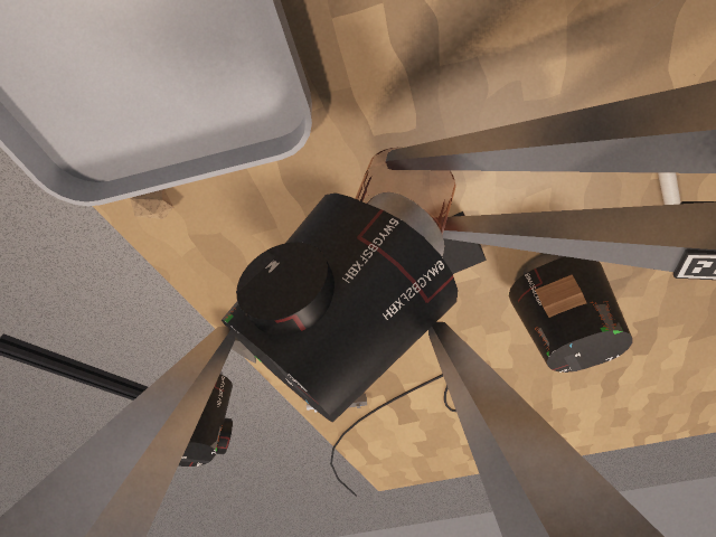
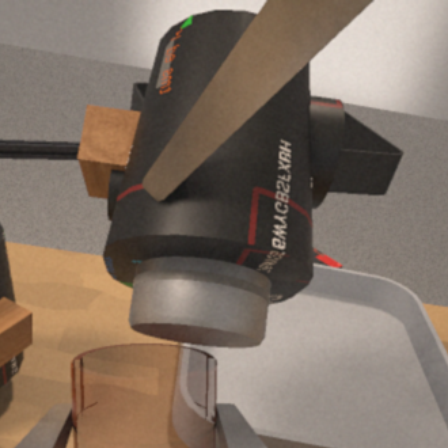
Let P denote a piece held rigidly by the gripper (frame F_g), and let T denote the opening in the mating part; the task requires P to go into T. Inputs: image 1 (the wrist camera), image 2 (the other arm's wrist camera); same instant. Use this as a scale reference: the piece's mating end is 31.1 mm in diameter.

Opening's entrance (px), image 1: (395,225)
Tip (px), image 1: (408,226)
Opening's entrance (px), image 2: (144,359)
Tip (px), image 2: (195,336)
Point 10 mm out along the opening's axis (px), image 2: (144,319)
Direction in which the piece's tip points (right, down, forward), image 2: [-0.14, 0.98, -0.16]
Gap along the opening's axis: 8.1 mm
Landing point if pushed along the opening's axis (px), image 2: (194,370)
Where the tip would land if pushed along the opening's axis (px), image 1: (414,207)

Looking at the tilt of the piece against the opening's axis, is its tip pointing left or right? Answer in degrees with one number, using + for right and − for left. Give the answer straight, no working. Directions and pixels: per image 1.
+21

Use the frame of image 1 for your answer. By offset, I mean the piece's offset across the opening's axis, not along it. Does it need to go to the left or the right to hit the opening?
left

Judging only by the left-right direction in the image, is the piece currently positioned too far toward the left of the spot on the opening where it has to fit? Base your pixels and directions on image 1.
No

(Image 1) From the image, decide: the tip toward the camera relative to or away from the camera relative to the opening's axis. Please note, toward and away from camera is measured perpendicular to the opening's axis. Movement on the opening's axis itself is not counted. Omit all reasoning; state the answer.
Toward

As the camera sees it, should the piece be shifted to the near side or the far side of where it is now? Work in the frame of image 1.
the far side

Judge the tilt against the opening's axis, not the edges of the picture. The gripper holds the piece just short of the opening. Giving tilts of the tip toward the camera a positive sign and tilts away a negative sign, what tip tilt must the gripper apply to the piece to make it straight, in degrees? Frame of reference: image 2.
-20°

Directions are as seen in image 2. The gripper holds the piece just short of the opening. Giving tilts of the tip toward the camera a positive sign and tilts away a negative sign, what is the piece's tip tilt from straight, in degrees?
+20°
